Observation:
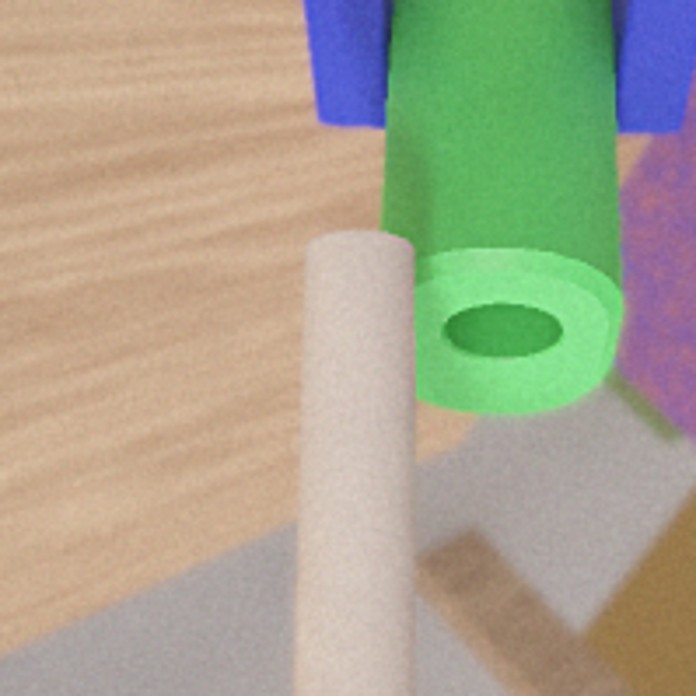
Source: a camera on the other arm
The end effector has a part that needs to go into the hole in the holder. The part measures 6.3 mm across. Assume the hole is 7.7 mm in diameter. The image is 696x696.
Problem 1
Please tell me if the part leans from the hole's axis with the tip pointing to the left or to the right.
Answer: Left

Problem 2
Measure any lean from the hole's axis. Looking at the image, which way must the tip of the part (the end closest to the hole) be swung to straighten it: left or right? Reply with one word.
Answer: right

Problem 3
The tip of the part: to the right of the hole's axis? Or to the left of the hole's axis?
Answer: Left

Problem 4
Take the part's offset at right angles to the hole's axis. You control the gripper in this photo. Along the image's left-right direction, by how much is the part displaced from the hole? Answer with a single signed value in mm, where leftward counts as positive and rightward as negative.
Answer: +8.9 mm

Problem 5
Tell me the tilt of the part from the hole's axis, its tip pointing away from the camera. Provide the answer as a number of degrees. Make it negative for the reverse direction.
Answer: -10

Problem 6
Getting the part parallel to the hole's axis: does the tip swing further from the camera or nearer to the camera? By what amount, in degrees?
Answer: Further, 10°

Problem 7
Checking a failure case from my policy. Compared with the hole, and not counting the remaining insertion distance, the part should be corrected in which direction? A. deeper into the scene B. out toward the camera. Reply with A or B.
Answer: A

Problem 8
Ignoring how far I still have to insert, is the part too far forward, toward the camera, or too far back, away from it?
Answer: It's too far forward.
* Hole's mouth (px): (503, 334)
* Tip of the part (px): (359, 251)
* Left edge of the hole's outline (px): (444, 332)
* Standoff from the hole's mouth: 1.0 mm
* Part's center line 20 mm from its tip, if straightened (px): (336, 589)
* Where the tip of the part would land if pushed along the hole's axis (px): (360, 235)
